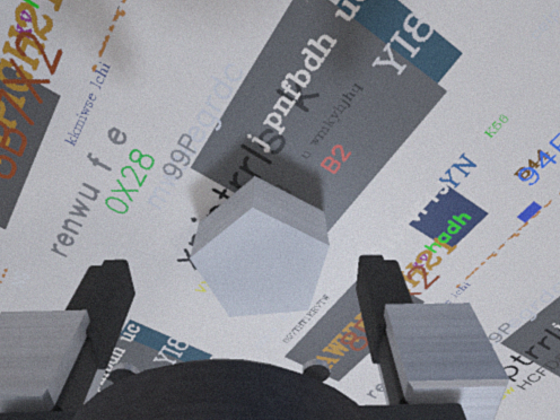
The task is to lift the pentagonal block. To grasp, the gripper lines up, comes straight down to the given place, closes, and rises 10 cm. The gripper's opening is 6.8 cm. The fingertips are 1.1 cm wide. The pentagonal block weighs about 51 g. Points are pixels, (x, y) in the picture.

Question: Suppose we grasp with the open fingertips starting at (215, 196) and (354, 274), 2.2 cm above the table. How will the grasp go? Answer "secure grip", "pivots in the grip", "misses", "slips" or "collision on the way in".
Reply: secure grip
